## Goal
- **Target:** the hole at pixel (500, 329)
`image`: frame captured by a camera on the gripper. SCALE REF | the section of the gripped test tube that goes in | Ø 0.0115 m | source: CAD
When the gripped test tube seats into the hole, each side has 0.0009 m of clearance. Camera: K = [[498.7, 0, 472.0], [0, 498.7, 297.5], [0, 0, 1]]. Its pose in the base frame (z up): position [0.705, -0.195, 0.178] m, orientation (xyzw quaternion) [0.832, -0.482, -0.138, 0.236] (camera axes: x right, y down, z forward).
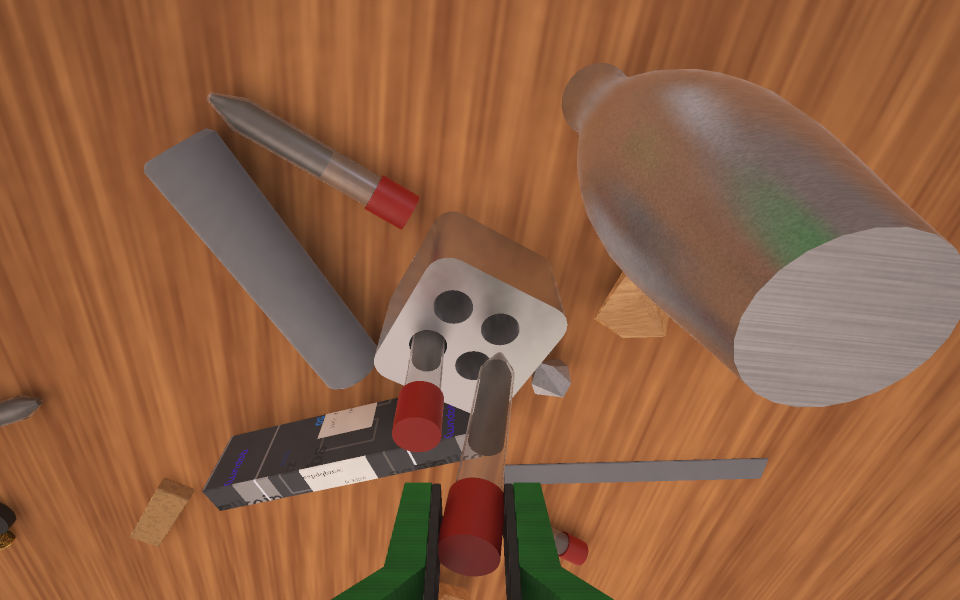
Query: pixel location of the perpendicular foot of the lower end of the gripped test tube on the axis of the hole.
[500, 338]
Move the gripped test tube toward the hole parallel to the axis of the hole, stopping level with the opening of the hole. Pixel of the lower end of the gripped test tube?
[499, 346]
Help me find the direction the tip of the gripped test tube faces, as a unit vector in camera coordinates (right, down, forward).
[0.14, -0.47, 0.87]
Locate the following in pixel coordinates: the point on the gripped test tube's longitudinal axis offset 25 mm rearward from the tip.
[492, 403]
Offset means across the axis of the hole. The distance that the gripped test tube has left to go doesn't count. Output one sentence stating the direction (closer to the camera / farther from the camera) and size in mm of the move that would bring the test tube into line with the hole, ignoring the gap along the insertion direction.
Move it 7.2 mm closer to the camera.
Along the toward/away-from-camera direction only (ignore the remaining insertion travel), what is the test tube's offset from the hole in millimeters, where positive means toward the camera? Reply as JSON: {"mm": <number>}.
{"mm": -7.2}
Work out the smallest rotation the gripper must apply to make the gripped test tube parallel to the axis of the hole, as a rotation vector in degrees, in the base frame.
[8, 1, 0]
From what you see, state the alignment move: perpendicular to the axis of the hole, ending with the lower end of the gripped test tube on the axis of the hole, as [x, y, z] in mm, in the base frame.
[6.3, 3.4, 0.0]
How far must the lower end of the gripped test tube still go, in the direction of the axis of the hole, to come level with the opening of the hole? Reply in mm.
5.1 mm
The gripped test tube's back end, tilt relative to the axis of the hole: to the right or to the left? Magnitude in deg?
Left, 8°
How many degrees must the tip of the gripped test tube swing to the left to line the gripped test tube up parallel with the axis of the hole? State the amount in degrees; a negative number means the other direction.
8
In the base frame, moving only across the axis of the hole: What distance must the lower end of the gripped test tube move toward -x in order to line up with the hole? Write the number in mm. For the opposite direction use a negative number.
-6.3
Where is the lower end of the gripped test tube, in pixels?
[499, 355]
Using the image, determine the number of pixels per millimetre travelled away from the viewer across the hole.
2.4
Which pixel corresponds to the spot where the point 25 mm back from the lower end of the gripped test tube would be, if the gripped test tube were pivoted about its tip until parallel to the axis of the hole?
[503, 407]
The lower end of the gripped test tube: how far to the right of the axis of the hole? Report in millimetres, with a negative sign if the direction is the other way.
-0.8
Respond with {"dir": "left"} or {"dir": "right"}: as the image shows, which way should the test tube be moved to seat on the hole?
{"dir": "right"}
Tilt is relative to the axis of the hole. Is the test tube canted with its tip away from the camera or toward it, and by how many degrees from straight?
Tip away from the camera, 4°
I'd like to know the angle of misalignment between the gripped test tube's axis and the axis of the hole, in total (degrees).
8°
